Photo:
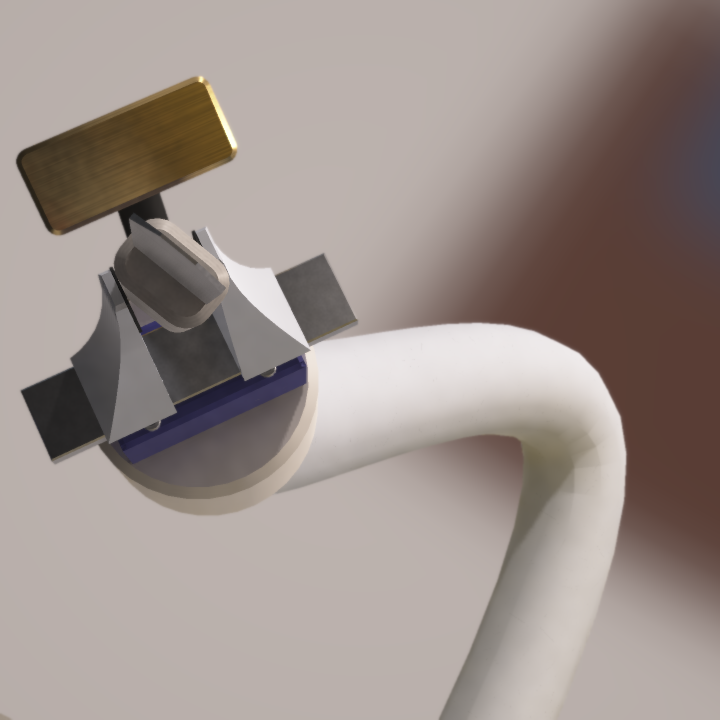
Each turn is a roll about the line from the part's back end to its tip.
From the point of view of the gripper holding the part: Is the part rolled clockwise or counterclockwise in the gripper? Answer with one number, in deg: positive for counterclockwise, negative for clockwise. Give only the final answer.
-26

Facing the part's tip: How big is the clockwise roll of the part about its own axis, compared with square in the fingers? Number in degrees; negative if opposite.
-26

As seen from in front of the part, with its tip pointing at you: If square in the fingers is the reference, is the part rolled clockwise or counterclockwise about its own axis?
counterclockwise

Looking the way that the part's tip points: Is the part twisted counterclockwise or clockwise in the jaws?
clockwise
